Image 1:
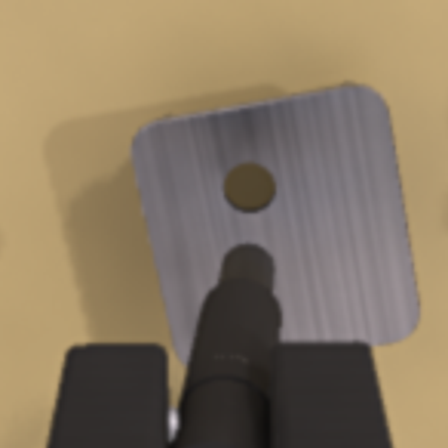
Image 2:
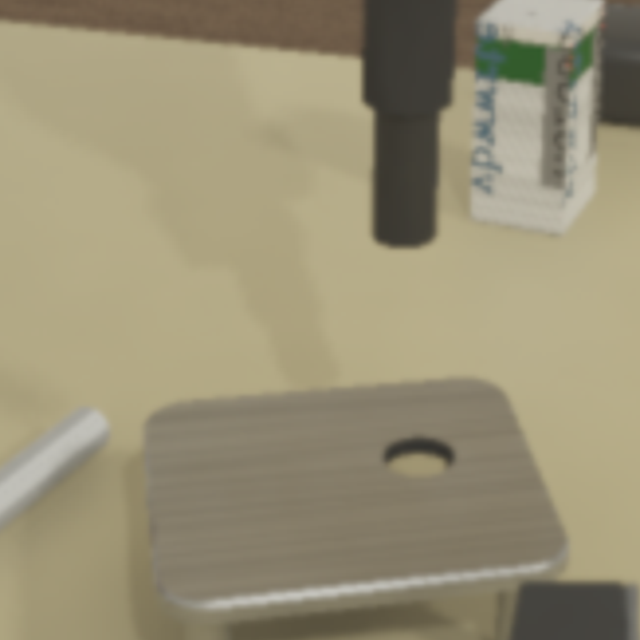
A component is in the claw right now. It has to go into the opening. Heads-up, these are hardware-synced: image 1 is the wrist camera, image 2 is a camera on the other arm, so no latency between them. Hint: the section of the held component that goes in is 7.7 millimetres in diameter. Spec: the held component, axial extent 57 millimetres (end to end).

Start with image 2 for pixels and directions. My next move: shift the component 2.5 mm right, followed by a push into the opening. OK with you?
Not yet. Tilt the component's rear end 2° toward the camera, pivoting on its tip. Then make that move, and guide it straight in.
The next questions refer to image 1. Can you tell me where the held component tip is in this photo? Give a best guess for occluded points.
(248, 267)
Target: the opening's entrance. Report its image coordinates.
(249, 188)
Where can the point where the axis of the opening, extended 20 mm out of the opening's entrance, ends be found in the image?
(247, 230)
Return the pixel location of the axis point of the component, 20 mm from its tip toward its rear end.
(239, 328)
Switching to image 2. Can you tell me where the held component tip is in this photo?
(403, 236)
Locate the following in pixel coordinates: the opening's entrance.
(419, 456)
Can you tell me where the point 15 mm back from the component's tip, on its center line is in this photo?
(407, 112)
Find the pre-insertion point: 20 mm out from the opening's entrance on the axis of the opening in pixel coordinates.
(423, 303)
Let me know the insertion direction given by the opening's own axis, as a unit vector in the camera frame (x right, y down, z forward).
[-0.05, 0.96, 0.27]
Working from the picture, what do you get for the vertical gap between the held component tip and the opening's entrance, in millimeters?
28.5
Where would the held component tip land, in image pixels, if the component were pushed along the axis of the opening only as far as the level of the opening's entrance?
(398, 457)
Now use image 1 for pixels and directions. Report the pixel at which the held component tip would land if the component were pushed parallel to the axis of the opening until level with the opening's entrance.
(251, 202)
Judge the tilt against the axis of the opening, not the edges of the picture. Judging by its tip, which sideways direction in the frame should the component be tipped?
Left
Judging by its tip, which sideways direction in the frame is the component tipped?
Right
